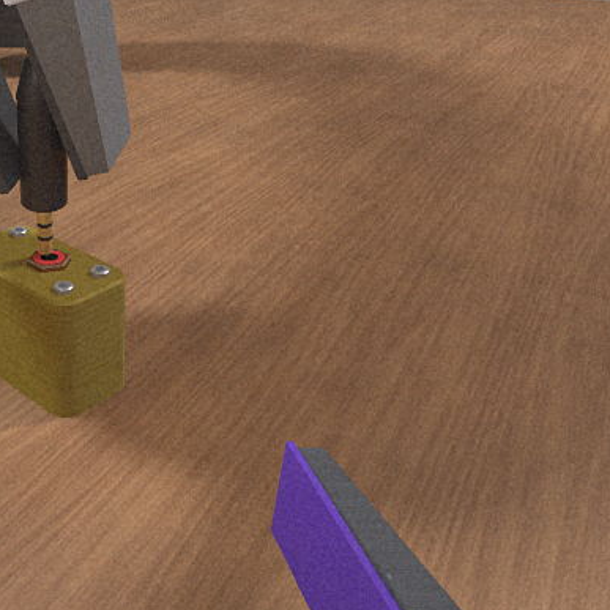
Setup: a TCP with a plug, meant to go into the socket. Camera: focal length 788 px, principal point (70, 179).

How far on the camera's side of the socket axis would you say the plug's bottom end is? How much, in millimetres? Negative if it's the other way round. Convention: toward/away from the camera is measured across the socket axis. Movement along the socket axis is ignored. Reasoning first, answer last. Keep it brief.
Lower end at (45, 252), socket at (49, 257)
Gap along the axis ≈ 0.3 mm
Pushed straight in, it lands at (45, 253)
Its miss has a component of 4.0 px away from the camera
Scale that way ≈ 1.96 px/mm
Offset = 4.0 / 1.96 = 2.0 mm
Final answer: -2.0

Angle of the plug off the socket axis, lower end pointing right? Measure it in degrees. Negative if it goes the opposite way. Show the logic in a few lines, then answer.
Lower end at (45, 252)
30 mm back along its center line: (42, 135)
If it were straight, that would be at (41, 127)
The difference has a component of 0.6 px right
At about 4.69 px/mm, that's 0.6 / 4.69 = 0.1 mm
Its back end leans asin(0.1 / 30) = 0° that way
Final answer: 0

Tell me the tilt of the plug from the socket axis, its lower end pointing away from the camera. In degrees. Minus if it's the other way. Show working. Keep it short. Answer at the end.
If it were straight, the plug would be seen about 64° from end-on
It's seen about 55° from end-on
Its back end leans 64 - 55 = 9° towards the camera, so its lower end points away from the camera
Final answer: 9

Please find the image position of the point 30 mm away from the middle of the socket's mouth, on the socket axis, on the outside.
(45, 131)

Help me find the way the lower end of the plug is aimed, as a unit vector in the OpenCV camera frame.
[0.00, 0.87, 0.50]

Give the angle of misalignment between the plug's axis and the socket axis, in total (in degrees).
9°
